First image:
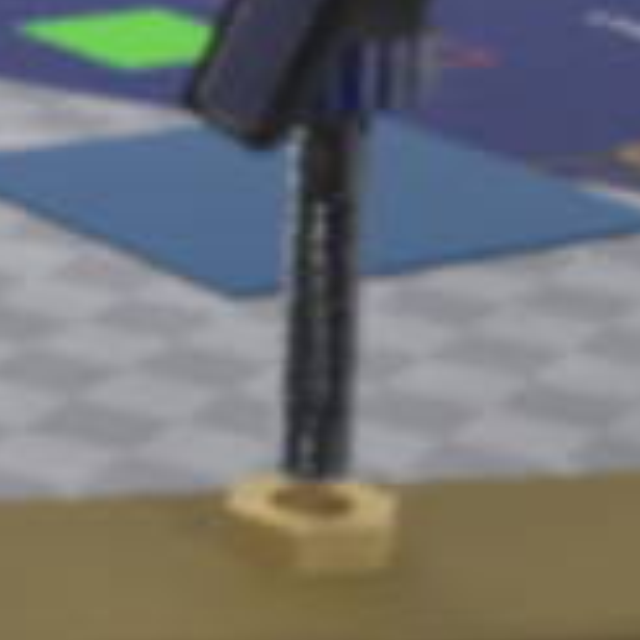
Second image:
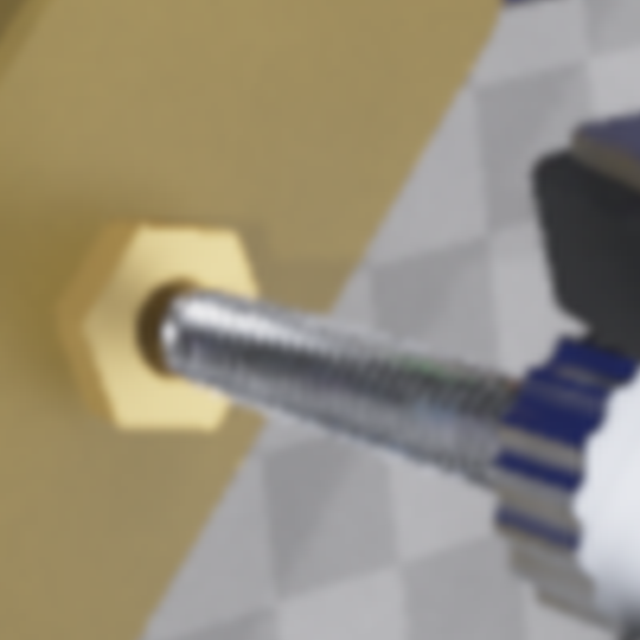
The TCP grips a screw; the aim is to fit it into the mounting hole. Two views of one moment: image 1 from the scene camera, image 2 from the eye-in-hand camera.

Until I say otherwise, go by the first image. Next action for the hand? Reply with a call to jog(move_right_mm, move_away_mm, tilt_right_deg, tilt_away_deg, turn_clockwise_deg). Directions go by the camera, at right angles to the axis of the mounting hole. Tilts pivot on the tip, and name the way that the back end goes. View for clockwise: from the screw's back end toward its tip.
jog(0.1, 0.0, 0, 0, 0)
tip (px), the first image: (311, 473)
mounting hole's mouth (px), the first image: (311, 501)
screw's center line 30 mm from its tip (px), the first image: (334, 81)
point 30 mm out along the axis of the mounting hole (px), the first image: (335, 110)
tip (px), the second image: (203, 335)
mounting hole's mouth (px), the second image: (177, 328)
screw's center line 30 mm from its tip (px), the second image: (616, 470)
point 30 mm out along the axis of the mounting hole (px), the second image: (577, 459)
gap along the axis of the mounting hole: 0.22 cm
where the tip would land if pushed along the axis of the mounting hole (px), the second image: (179, 328)
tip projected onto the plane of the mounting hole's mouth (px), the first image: (310, 501)
